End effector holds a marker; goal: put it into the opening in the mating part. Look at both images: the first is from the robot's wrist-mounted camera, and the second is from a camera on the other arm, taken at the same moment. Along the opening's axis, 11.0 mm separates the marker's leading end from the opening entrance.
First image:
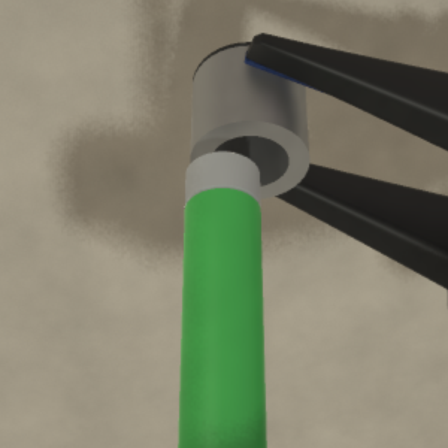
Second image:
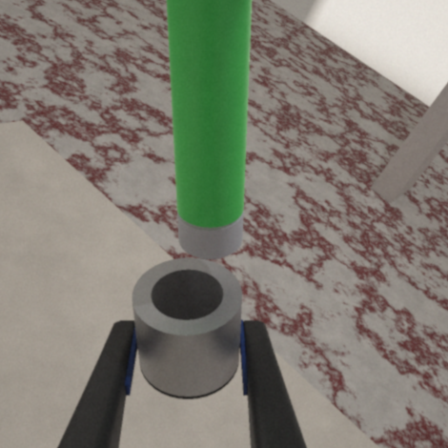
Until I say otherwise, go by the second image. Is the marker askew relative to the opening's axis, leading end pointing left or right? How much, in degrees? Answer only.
Right, 0.3°

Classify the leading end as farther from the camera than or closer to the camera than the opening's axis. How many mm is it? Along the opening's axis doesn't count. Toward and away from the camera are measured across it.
Farther, 9.2 mm

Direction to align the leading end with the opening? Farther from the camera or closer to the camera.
Closer

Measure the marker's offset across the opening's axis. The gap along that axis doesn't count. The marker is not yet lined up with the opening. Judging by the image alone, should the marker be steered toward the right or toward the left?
Toward the left

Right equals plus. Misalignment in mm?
6.6 mm

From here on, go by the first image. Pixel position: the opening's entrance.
[249, 162]

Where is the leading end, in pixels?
[222, 173]

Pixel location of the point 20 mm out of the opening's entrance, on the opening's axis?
[250, 226]

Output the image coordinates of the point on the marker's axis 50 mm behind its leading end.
[222, 360]

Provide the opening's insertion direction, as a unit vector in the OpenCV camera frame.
[-0.01, -0.86, 0.51]

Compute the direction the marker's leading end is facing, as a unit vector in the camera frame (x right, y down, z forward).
[-0.02, -0.86, 0.50]

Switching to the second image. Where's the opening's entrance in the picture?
[187, 293]

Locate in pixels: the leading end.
[210, 240]

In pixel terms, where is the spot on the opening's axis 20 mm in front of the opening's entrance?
[185, 236]

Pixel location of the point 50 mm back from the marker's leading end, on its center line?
[209, 66]

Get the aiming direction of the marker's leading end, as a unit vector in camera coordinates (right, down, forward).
[0.01, 0.79, 0.62]

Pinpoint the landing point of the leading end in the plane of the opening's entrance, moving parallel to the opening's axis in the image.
[210, 270]

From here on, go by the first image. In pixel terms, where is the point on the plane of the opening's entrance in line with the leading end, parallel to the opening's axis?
[223, 137]

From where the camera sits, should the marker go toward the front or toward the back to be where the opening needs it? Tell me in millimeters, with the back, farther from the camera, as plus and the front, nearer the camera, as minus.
+9.2 mm

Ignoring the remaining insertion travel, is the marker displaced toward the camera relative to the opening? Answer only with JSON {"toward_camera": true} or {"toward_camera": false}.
{"toward_camera": true}

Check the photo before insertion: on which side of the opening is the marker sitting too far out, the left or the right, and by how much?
The left, 6.6 mm

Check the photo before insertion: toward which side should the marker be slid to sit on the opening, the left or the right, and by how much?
The right, 6.6 mm
